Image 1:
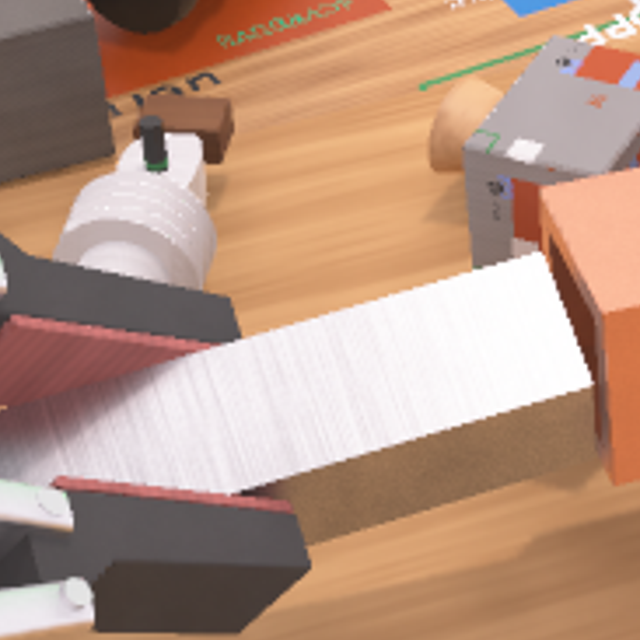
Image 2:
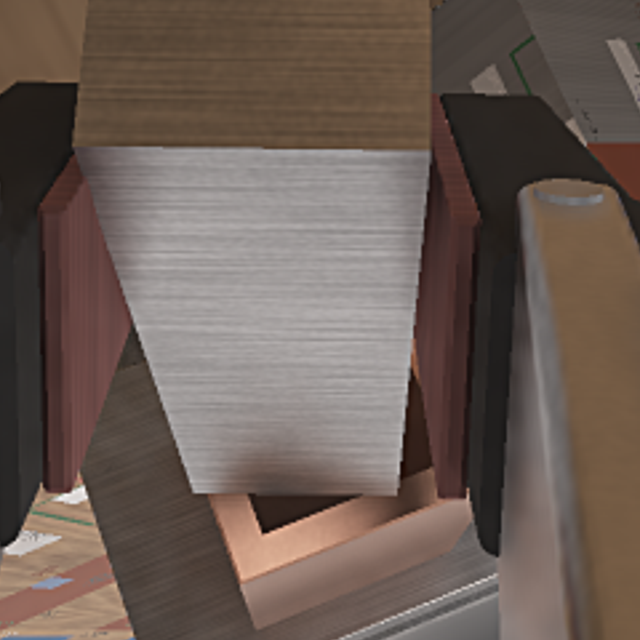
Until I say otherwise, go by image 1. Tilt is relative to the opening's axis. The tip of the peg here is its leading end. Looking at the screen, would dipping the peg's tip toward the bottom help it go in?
Yes
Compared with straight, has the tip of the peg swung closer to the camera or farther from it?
closer
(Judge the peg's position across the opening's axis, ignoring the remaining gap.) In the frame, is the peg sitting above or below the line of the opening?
Below
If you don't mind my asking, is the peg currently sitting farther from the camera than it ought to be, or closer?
closer
